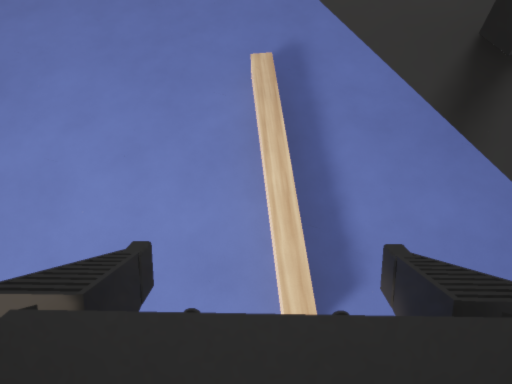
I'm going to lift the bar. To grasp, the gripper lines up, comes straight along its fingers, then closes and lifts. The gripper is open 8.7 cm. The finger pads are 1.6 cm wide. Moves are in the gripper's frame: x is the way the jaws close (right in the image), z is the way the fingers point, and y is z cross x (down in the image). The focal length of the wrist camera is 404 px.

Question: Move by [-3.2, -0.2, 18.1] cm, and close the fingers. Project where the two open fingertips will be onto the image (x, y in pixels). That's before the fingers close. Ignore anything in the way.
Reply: [175, 173] and [281, 174]

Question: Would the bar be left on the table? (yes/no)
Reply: yes

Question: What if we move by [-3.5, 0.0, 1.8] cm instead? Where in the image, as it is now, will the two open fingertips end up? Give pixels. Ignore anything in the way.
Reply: [84, 246] and [287, 249]

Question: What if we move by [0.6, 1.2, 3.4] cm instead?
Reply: [187, 259] and [372, 262]
